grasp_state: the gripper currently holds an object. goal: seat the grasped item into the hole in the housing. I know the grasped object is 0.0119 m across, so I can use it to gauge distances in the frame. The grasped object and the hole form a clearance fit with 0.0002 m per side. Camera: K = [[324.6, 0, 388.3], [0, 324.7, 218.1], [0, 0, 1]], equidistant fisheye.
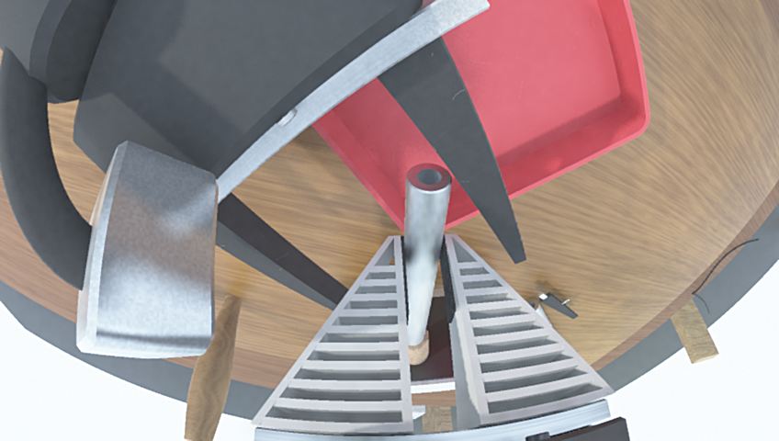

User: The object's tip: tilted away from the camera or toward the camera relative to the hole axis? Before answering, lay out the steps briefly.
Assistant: If it were straight, the object would be seen about 28° from end-on
It's seen about 22° from end-on
Its rear end leans 28 - 22 = 6° toward the camera, so its tip points away from the camera
Answer: away
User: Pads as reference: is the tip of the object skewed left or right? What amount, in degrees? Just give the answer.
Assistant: 0°
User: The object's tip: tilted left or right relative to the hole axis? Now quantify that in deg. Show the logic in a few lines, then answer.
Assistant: Tip at x=412, y=335
50 mm back along its center line: x=418, y=288
If it were straight, that would be at x=407, y=277
The difference has a component of 9.5 px right
At about 2.54 px/mm, that's 9.5 / 2.54 = 3.7 mm
Its rear end leans asin(3.7 / 50) = 4° that way, so its tip points left
Answer: left, 4°
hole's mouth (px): x=412, y=335
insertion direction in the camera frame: [0.10, 0.74, 0.66]
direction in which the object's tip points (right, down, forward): [0.02, 0.67, 0.74]
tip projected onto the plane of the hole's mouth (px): x=412, y=336
